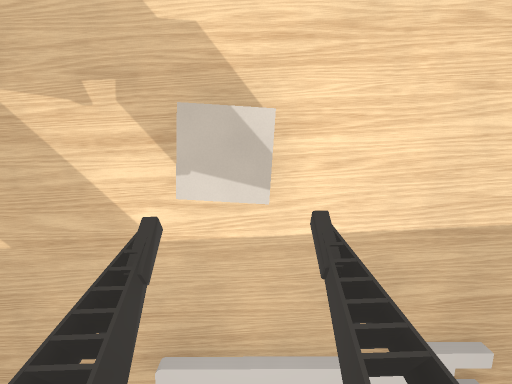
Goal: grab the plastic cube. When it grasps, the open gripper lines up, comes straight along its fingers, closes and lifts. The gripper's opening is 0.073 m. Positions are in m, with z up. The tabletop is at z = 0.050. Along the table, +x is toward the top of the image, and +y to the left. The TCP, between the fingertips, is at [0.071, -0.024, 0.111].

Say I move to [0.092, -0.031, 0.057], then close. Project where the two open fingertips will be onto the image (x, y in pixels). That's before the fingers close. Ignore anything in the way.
[195, 168] and [305, 164]

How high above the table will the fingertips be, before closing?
0.007 m

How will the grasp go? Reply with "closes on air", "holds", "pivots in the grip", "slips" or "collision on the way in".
collision on the way in
